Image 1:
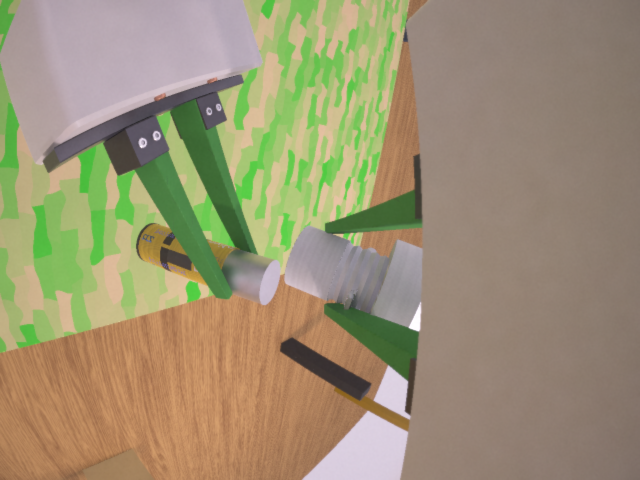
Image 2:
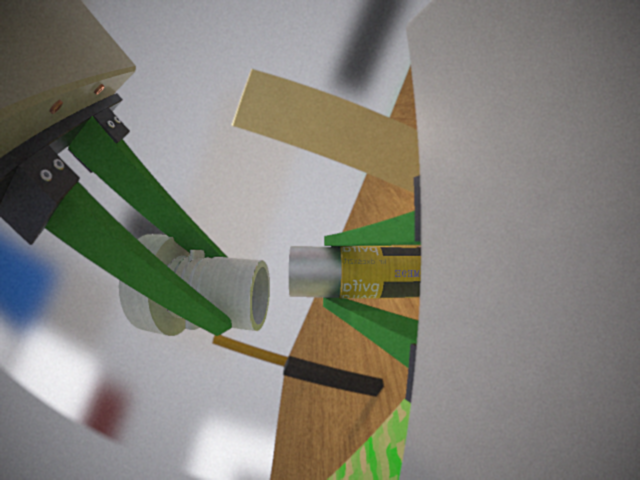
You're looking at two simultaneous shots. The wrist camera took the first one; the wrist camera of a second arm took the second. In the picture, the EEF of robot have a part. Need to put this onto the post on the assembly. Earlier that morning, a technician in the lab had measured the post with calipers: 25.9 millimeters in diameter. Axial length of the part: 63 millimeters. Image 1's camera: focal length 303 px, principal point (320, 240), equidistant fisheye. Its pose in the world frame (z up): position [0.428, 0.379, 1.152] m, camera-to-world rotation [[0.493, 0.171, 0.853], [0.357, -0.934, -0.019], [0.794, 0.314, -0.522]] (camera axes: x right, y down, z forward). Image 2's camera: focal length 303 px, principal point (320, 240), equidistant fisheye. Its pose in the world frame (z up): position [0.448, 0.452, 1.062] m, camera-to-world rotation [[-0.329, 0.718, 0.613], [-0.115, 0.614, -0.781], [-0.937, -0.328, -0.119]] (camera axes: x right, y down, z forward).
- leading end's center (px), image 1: (298, 254)
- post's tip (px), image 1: (270, 282)
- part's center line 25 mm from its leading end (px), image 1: (342, 272)
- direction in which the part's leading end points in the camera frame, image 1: [-0.92, -0.35, 0.19]
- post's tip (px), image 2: (290, 271)
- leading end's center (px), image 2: (261, 295)
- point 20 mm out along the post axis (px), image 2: (251, 270)
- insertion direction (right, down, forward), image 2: [1.00, 0.02, 0.03]
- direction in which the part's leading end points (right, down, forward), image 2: [0.99, 0.05, -0.10]
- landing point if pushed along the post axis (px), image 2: (287, 296)
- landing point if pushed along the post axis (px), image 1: (276, 249)

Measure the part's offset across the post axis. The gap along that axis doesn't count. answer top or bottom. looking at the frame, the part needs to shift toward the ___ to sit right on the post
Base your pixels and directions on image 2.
top

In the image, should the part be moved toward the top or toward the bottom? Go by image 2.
Top

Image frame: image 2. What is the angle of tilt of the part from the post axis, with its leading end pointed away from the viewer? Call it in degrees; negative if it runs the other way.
-7

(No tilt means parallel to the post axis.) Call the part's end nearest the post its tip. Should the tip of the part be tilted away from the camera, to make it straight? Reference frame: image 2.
Yes

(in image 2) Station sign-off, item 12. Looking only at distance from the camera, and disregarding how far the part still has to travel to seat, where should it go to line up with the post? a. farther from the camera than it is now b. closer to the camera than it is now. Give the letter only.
a

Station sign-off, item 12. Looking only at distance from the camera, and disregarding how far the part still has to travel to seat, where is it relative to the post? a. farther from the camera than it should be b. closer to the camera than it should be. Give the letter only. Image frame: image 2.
b

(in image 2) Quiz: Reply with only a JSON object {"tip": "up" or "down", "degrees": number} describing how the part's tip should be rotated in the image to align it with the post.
{"tip": "up", "degrees": 3}

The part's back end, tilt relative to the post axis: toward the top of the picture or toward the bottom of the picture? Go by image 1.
down

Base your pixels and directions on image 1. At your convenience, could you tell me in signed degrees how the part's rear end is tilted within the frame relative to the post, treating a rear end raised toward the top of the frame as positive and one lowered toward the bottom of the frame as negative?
-6°
